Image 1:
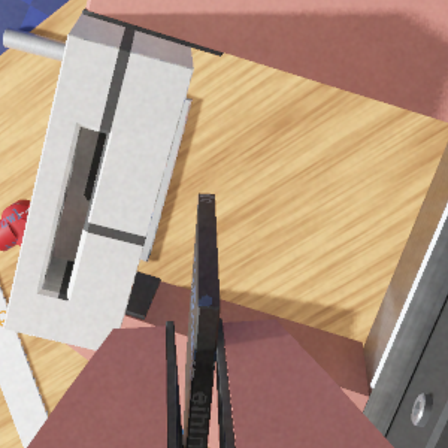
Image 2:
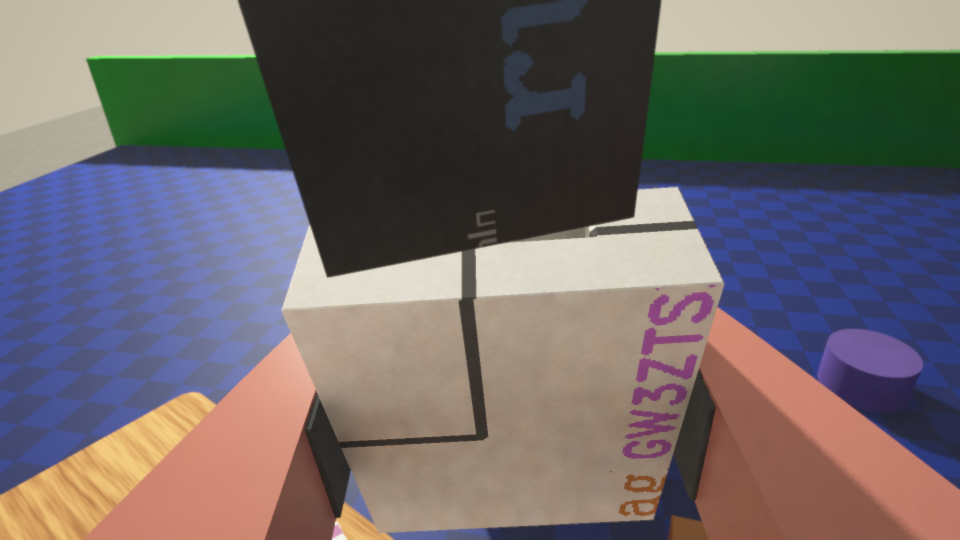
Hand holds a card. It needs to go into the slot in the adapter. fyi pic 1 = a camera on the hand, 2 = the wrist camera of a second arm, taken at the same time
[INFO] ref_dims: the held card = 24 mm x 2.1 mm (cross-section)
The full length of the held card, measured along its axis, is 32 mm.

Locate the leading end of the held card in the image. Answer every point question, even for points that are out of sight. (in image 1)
(199, 279)
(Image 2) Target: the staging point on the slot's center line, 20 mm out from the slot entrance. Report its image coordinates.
(463, 62)
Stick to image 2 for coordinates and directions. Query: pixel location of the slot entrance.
(478, 230)
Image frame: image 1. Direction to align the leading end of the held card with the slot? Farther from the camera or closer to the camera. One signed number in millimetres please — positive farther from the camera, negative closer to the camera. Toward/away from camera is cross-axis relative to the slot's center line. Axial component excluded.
-2.0
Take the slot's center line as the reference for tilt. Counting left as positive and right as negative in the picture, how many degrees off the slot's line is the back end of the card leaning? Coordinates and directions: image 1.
2°
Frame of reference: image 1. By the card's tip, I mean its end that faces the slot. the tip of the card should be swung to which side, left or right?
left
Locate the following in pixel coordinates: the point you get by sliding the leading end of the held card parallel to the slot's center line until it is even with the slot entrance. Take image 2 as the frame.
(492, 351)
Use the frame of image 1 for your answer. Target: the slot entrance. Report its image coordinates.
(72, 215)
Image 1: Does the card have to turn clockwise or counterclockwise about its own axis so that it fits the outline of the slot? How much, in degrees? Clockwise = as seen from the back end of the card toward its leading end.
Clockwise, 12°
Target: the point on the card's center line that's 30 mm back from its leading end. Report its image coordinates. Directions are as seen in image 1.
(199, 406)
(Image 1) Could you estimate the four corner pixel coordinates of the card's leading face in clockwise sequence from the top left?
(198, 192), (215, 193), (201, 360), (185, 359)
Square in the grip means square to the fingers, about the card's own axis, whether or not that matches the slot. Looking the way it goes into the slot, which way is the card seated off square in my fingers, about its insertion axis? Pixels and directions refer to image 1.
Clockwise
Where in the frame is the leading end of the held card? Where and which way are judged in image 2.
(482, 240)
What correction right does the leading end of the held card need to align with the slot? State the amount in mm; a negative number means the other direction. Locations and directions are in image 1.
-18.1
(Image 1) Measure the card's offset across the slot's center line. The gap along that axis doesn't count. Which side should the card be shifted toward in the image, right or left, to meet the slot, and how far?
Left, 18.1 mm
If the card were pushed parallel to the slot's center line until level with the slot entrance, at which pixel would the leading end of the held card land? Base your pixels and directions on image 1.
(196, 240)
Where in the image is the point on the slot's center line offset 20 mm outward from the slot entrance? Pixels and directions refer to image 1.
(56, 274)
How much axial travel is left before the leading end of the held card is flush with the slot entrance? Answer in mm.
13.4 mm
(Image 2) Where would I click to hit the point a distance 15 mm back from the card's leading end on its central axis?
(466, 44)
